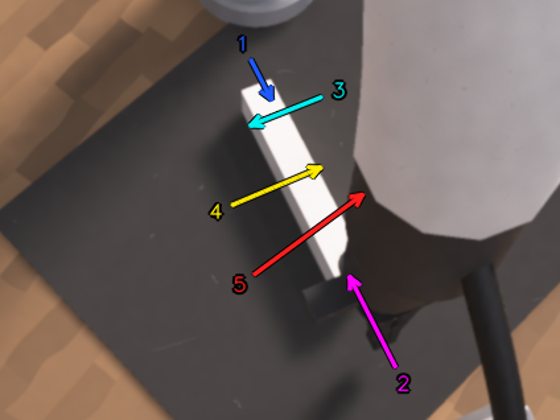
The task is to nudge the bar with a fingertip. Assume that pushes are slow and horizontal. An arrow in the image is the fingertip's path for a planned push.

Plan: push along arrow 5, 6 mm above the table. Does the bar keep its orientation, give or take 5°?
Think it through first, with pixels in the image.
The push goes from [254, 274] to [362, 194].
In the image, it goes mostly right.
The center of mass is at [303, 189]. Projected to the push's height, it's at [303, 194].
The push's line passes below the center of mass.
Pushing right, below the center of mass, turns it counterclockwise.
Answer: No
